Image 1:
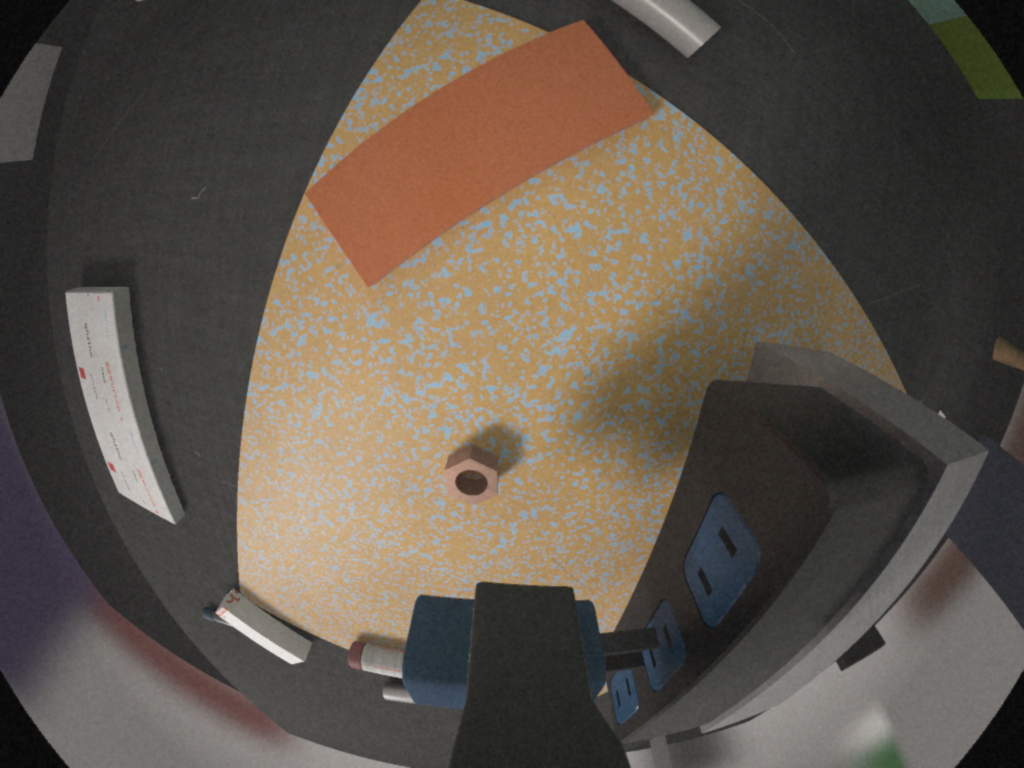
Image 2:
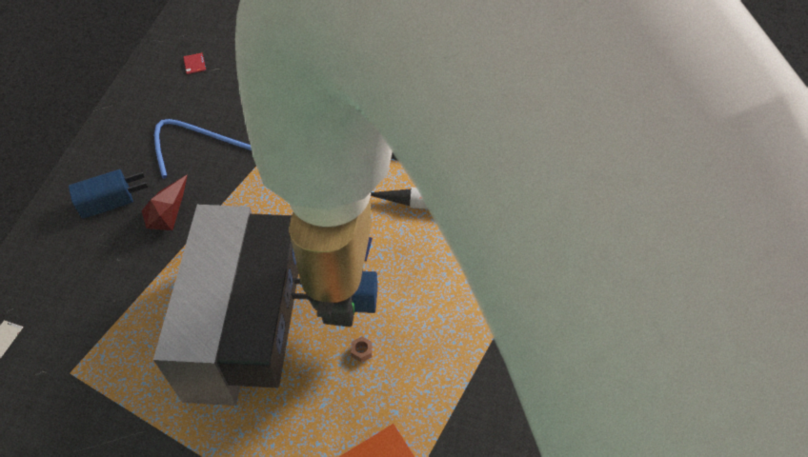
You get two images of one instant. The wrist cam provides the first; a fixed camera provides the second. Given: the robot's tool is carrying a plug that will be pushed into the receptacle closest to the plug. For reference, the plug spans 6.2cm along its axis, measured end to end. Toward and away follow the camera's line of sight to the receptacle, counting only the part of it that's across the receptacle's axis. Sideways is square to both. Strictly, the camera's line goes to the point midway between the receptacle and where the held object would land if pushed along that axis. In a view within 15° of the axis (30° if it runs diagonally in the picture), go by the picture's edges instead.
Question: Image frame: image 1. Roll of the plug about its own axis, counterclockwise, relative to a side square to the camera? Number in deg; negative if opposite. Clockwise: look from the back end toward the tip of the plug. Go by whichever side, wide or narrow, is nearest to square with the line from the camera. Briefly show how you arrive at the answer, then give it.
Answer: Across its tip, its midline runs from (647, 638) to (652, 657)
Square to the camera, that would run from (648, 637) to (650, 658)
So it's rolled about 25° counterclockwise
Answer: 25

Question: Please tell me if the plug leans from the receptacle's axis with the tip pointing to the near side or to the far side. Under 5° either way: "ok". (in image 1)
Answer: ok

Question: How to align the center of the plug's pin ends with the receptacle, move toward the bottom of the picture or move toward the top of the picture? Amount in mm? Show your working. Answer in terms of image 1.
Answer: Tip at (649, 648), receptacle at (659, 647)
Gap along the axis ≈ 3.0 mm
Pushed straight in, it lands at (659, 646)
Its miss has a component of 1.0 px toward the top of the picture
Scale that way ≈ 3.33 px/mm
Offset = 1.0 / 3.33 = 0.3 mm
Answer: 0.3 mm down
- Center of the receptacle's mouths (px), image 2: (288, 288)
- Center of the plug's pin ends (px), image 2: (292, 288)
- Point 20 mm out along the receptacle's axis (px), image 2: (315, 289)
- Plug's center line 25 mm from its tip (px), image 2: (326, 290)
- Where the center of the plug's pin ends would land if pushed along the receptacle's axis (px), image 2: (288, 288)
